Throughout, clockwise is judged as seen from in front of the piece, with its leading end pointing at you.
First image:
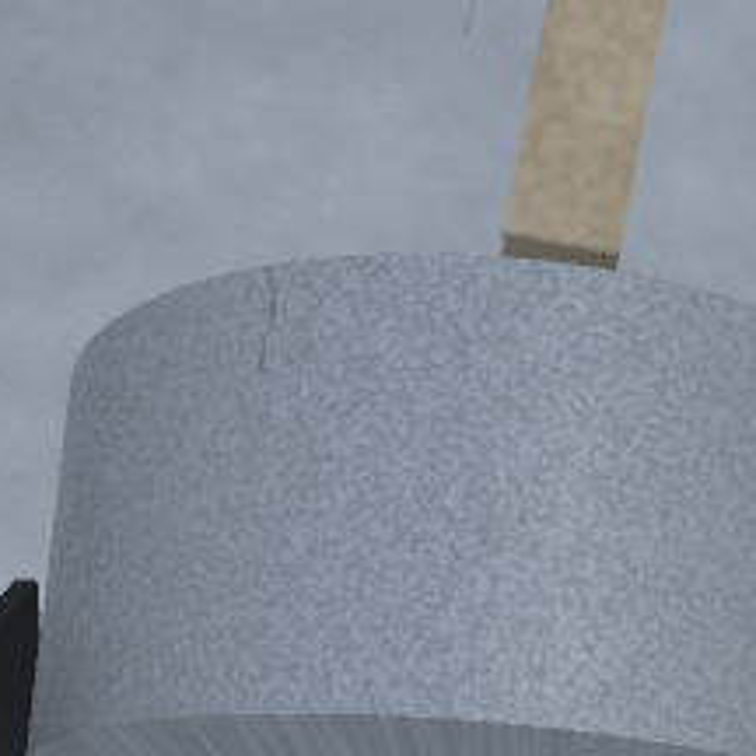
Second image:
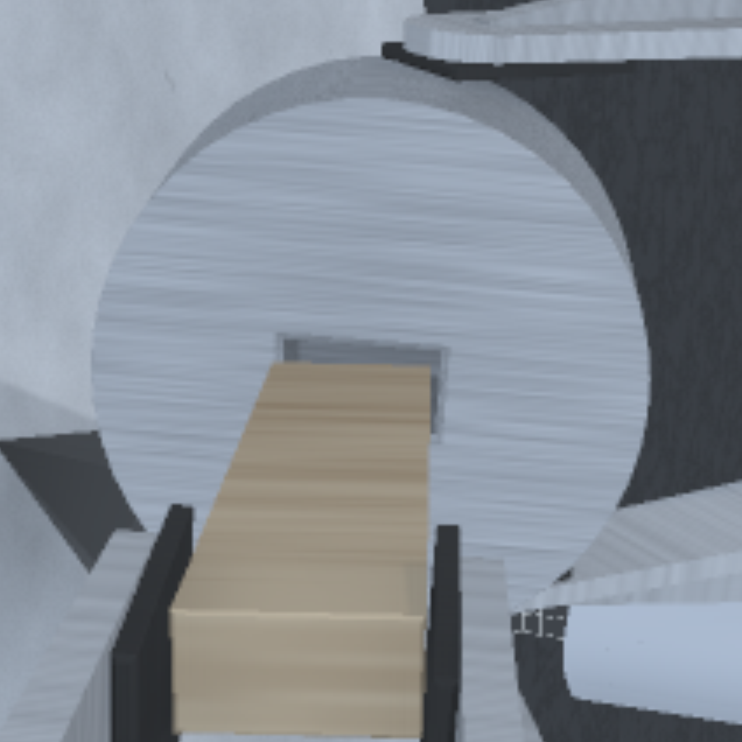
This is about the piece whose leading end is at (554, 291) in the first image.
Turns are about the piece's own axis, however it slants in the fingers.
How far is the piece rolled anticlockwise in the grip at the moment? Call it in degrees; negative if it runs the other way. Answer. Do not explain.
-3
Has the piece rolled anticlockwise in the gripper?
No
